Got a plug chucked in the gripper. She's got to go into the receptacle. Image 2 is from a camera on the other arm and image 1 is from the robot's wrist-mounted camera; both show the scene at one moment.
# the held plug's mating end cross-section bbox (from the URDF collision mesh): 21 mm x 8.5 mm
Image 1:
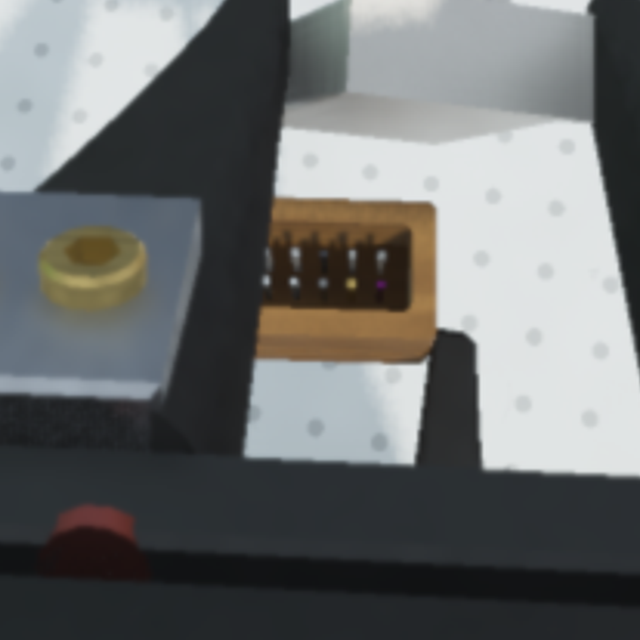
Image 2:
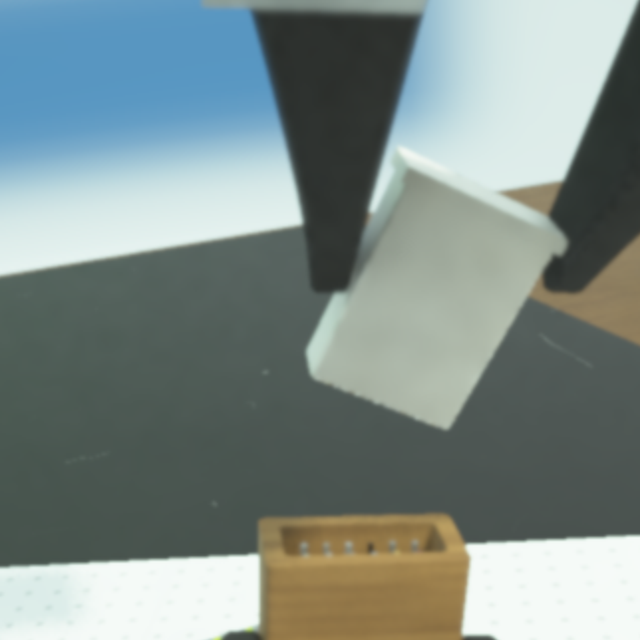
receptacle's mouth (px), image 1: (308, 264)
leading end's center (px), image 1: (345, 91)
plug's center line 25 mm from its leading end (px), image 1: (456, 58)
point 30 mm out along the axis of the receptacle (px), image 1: (300, 204)
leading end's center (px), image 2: (376, 391)
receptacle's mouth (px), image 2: (362, 538)
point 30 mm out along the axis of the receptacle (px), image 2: (375, 312)
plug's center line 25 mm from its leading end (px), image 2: (467, 222)
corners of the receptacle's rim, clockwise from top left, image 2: (278, 526), (434, 522), (449, 552), (284, 556)
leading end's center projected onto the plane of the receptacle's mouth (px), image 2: (370, 493)
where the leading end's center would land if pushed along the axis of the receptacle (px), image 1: (346, 130)

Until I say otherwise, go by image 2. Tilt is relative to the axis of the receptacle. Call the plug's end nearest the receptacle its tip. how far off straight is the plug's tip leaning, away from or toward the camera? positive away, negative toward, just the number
+3.6°

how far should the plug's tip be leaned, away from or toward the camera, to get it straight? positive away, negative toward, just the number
-3.6°

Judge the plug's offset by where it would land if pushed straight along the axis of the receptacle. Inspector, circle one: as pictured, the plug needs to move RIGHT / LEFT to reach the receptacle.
Left

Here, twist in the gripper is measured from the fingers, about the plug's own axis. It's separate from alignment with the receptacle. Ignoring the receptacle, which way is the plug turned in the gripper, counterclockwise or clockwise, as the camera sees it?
It's turned clockwise in the gripper.

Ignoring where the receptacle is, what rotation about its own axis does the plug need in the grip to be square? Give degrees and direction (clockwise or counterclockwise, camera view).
1.6° counterclockwise

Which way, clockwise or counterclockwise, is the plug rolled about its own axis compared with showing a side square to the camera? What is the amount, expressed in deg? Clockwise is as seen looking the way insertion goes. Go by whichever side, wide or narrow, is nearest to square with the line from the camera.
counterclockwise, 18.9°

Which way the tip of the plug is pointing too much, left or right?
It points too much to the left.

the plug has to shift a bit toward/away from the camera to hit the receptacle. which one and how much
toward, 14.6 mm

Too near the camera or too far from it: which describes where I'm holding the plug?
Too far from it.
